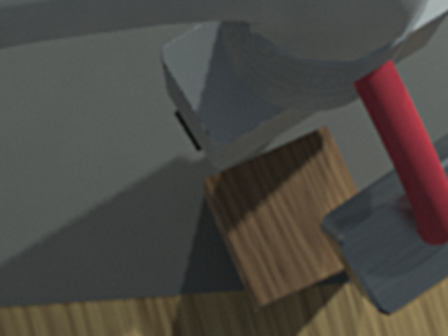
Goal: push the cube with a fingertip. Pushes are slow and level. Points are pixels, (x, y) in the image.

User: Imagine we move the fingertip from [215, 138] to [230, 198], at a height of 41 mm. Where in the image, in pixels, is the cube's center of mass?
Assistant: [289, 220]

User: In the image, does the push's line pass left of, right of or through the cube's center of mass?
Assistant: Left of it

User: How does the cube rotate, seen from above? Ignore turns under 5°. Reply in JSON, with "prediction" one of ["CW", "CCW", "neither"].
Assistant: {"prediction": "CCW"}
